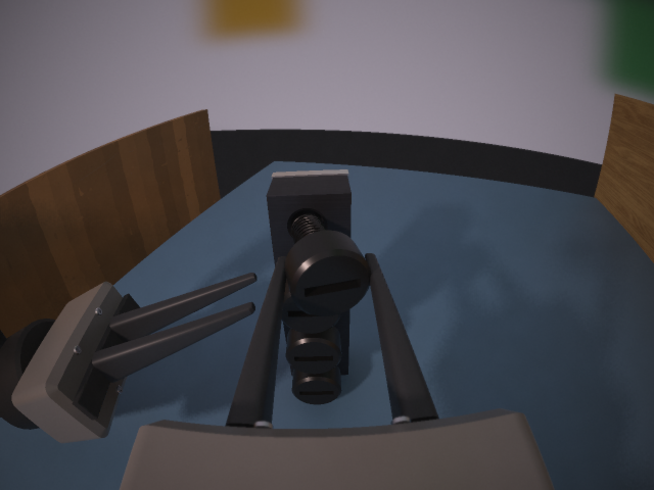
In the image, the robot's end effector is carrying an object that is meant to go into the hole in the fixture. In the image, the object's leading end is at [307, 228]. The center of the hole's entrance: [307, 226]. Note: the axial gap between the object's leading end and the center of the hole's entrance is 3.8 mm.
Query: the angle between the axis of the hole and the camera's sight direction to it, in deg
28°
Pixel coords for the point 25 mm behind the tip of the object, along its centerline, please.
[316, 249]
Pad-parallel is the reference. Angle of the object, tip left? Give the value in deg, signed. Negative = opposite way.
13
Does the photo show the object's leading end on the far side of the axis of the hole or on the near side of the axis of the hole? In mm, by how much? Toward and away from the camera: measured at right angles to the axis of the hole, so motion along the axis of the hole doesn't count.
near side, 0.9 mm
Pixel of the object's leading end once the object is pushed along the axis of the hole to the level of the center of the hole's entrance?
[307, 225]
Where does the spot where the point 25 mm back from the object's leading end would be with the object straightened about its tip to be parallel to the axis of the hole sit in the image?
[305, 250]
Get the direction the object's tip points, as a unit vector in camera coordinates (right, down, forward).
[-0.25, -0.50, 0.83]
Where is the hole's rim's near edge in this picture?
[308, 211]
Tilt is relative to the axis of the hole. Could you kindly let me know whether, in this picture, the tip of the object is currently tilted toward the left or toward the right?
The tip is tilted toward the left.
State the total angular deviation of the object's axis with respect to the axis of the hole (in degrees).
13°
